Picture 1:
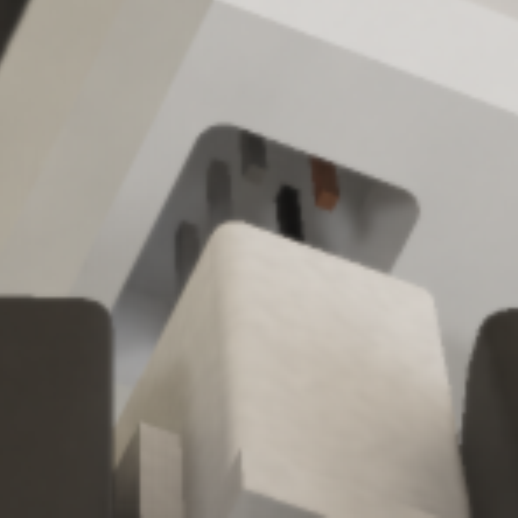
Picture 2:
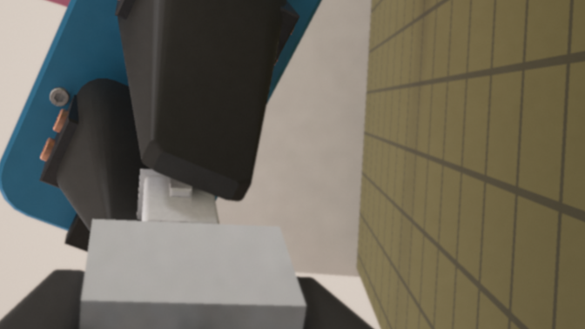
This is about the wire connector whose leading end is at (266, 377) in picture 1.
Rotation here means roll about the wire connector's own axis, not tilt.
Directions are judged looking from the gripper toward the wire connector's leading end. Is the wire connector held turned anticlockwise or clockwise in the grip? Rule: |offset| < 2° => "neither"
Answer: Clockwise
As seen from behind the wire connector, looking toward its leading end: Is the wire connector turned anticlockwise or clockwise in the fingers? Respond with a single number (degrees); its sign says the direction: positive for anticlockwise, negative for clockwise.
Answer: -20
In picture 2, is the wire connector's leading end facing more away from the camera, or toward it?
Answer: Toward
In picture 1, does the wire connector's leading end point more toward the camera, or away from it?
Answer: Away
